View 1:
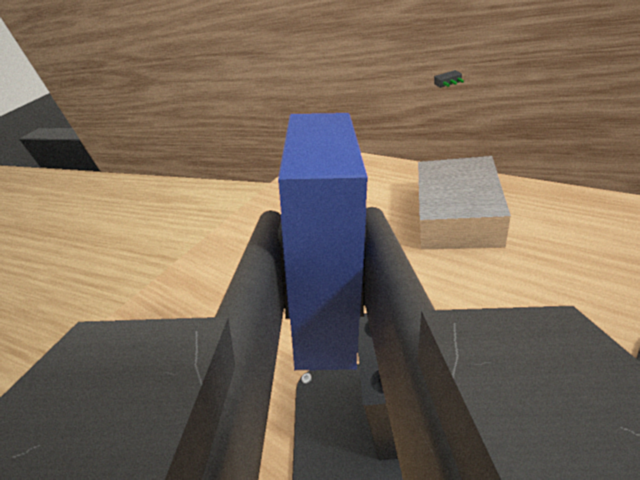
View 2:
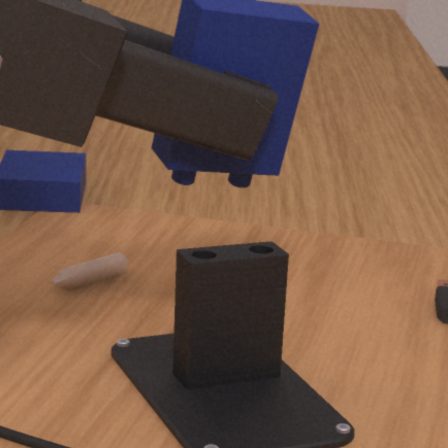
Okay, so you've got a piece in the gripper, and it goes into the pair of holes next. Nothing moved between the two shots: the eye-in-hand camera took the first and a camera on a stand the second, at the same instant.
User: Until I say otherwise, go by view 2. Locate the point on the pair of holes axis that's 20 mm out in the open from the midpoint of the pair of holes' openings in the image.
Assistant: [235, 193]
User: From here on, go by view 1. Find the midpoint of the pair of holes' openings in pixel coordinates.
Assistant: [379, 352]
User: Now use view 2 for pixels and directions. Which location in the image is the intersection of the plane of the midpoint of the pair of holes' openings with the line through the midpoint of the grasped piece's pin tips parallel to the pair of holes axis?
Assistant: [208, 238]
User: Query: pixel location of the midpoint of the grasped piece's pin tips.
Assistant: [210, 182]
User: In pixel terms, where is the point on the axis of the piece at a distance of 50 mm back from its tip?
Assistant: [245, 37]
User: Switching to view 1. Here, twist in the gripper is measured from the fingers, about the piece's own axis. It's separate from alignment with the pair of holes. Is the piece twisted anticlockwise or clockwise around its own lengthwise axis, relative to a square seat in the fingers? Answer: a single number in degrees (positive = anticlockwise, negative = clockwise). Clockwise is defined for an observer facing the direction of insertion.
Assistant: 0.1
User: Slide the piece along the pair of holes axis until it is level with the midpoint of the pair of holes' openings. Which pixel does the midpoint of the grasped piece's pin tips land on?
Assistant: [334, 364]
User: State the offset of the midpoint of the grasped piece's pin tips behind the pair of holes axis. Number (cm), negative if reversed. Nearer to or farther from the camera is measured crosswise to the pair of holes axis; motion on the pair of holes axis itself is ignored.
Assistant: -0.1
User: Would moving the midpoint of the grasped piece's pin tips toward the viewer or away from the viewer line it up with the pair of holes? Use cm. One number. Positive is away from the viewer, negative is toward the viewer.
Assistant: 0.1
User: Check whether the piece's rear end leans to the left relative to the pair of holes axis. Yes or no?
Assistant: no
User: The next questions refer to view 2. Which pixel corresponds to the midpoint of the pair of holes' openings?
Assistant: [232, 252]
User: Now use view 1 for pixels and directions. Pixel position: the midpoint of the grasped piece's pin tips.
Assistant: [323, 330]
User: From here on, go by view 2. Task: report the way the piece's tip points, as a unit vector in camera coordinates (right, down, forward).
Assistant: [-0.25, 0.83, 0.50]
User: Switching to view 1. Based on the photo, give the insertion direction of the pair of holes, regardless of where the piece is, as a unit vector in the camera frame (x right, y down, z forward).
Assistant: [0.19, 0.75, 0.64]
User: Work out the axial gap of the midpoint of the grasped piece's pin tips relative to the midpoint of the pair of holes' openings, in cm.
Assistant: 2.0 cm
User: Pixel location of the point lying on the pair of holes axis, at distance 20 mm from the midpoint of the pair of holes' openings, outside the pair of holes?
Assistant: [373, 316]
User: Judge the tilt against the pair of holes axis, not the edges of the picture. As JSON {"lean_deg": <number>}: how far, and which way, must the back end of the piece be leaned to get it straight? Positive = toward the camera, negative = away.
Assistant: {"lean_deg": 5.5}
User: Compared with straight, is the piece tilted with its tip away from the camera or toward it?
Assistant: It's tilted with its tip toward the camera.
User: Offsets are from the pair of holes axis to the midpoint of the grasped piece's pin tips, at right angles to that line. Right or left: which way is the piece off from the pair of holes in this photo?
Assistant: It's off to the left.
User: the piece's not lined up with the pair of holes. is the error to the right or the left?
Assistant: to the left
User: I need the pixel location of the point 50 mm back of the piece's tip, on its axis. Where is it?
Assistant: [321, 180]
